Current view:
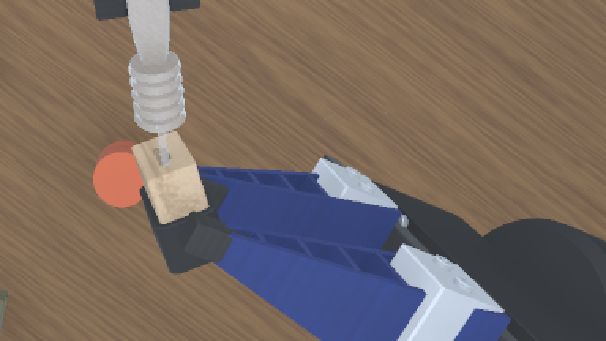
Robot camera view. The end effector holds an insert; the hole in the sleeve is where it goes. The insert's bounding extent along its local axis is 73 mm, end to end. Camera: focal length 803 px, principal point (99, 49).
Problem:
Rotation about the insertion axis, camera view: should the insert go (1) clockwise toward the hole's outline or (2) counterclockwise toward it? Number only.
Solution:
2
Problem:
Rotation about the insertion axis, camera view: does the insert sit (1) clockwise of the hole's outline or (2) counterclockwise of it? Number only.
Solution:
1
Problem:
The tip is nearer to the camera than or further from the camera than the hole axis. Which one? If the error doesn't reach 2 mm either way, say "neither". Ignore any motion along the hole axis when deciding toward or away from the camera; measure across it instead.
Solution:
Nearer
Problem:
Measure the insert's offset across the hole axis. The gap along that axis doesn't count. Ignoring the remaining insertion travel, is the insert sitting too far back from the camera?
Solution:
No.
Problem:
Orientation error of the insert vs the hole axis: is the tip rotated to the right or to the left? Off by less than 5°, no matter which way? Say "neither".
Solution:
Left
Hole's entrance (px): (161, 154)
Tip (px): (165, 159)
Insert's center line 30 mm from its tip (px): (150, 28)
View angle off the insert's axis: 62.7°
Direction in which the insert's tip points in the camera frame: [0.13, 0.94, 0.33]
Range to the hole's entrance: 18.0 cm
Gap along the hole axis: 1.0 mm
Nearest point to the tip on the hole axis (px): (160, 150)
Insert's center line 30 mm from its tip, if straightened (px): (124, 35)
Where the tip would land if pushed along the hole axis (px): (166, 162)
